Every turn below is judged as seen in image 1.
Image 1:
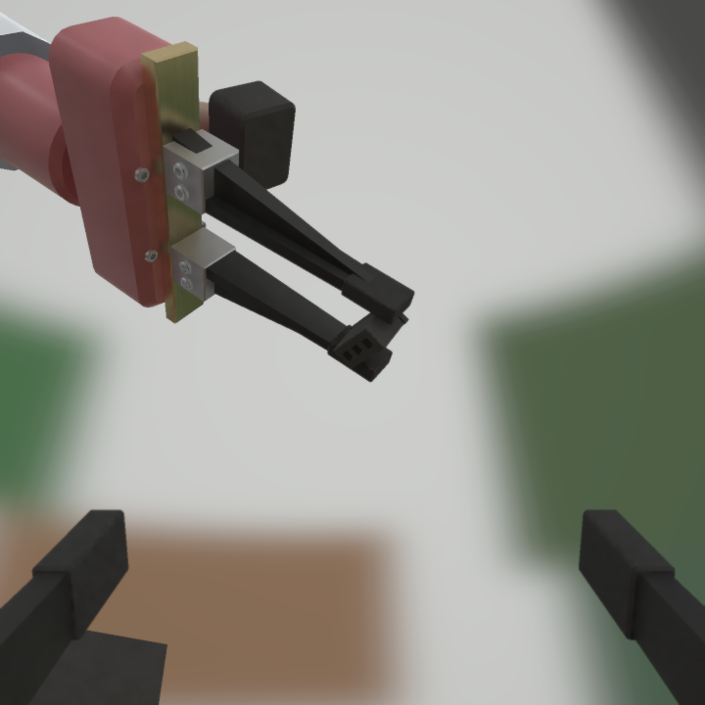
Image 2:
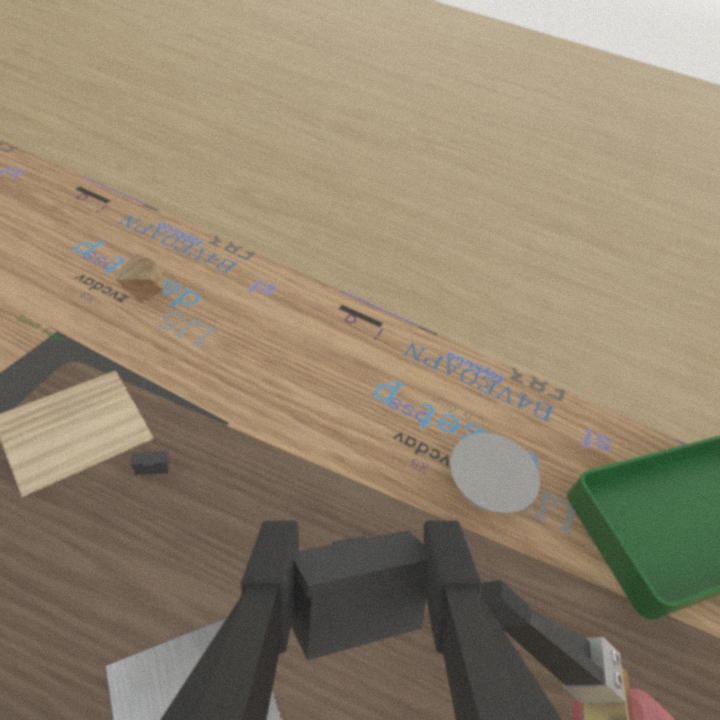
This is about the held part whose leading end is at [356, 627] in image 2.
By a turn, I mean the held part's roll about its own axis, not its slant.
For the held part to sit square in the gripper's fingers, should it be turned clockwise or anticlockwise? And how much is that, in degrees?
Anticlockwise, 25°
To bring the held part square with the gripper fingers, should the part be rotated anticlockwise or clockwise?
Anticlockwise
